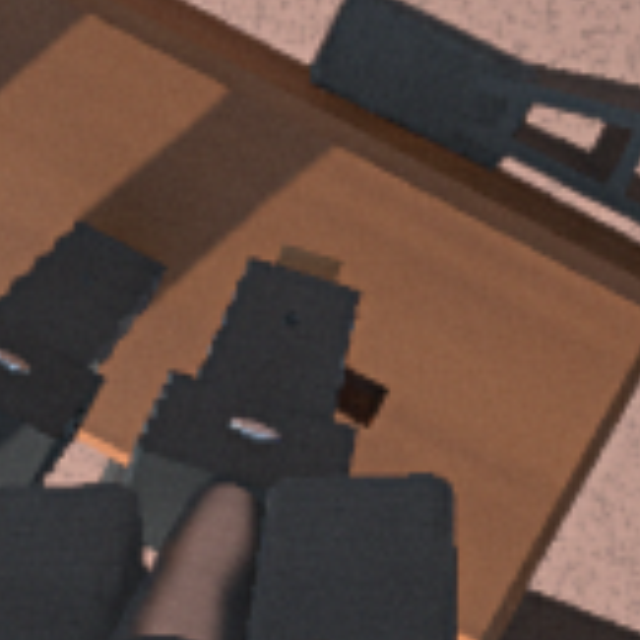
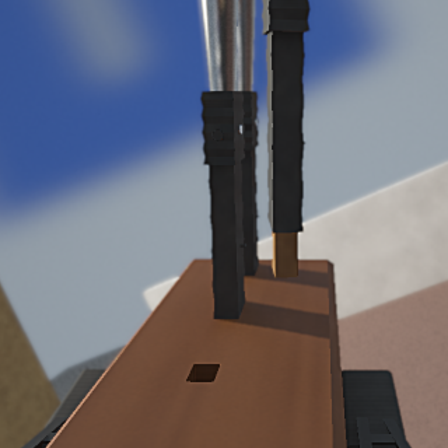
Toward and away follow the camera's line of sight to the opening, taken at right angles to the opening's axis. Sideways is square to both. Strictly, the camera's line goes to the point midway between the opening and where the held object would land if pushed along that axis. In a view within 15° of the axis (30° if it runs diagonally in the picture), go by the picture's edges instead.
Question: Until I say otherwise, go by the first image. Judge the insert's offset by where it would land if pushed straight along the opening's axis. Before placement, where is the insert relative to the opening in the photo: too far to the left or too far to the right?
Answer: It's too far to the left.
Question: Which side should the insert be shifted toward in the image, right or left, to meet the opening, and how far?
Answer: Right, 7.6 mm
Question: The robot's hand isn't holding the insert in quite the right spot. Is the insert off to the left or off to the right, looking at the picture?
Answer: It's off to the left.
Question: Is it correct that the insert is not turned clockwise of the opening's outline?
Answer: Yes
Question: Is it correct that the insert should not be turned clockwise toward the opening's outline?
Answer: No
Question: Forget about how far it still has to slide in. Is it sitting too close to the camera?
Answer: Yes
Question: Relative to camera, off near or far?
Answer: Near
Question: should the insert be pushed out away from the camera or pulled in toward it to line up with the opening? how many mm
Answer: pushed out away from the camera, 12.7 mm
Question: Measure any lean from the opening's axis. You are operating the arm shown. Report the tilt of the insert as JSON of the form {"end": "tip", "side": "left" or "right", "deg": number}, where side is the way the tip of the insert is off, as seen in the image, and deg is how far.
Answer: {"end": "tip", "side": "left", "deg": 2.6}
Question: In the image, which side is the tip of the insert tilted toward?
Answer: Left
